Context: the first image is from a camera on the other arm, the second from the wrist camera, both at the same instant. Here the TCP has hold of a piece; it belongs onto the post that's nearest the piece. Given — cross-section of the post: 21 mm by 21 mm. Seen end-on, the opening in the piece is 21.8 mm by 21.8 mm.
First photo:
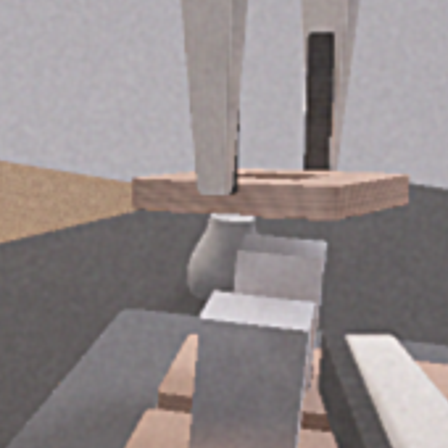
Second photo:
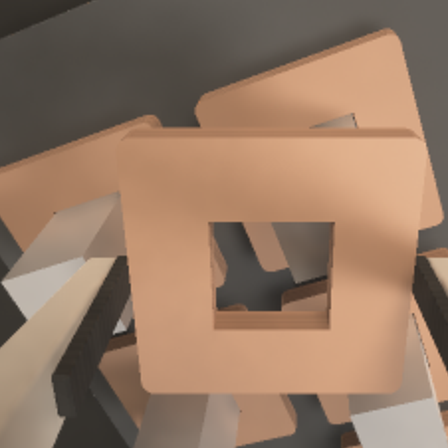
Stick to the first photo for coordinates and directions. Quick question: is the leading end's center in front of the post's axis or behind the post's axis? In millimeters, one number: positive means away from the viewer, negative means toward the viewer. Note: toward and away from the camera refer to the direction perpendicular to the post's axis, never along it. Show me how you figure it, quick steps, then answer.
The first photo: leading end at [273, 206], post at [283, 246]
The second photo: leading end at [271, 261], post at [327, 229]
Let g be the gap along the axis, d the offset away from the first photo's camera, and s the offset to the right in the first photo
s ≈ -3.5 mm
In the first photo it looks 9.3 mm out along the axis: 0.98 g + 0.21 d = 9.3
In the second photo it looks -10.9 mm across the axis (right is positive): 0.95 d + 0.31 s = -10.9
Solving: g = 11.7 mm, d = -10.3 mm
Final answer: -10.3
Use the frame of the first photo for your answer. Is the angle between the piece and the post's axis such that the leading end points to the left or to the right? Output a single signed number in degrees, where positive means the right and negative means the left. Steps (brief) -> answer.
Leading end at [273, 206]
10 mm back along its center line: [274, 164]
If it were straight, that would be at [277, 164]
The difference has a component of 3.1 px to the left
At about 4.21 px/mm, that's 3.1 / 4.21 = 0.7 mm
Its rear end leans asin(0.7 / 10) = 4° that way, so its leading end points to the right
Final answer: 4
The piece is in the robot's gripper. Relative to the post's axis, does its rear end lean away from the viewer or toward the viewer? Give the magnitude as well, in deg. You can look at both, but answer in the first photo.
5 deg away
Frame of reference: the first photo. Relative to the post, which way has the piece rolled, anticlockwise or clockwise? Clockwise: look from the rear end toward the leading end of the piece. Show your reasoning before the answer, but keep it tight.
Across its leading end, its midline runs from [181, 201] to [375, 211]
Matched to the post, that would run from [169, 204] to [381, 208]
So it's rolled about 20° clockwise
Final answer: Clockwise
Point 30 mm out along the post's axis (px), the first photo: [296, 126]
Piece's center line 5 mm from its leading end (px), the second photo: [271, 272]
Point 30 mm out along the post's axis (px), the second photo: [332, 315]
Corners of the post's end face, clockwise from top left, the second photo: [261, 200], [362, 168], [390, 257], [295, 283]
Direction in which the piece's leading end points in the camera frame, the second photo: [0.00, -0.42, 0.91]
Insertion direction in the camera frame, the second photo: [0.05, -0.52, 0.86]
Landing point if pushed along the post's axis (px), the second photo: [274, 232]
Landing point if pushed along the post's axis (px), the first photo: [268, 253]
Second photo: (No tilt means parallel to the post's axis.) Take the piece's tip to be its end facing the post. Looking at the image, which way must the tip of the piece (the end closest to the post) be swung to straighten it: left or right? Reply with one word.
right
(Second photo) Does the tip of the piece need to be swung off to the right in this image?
Yes.
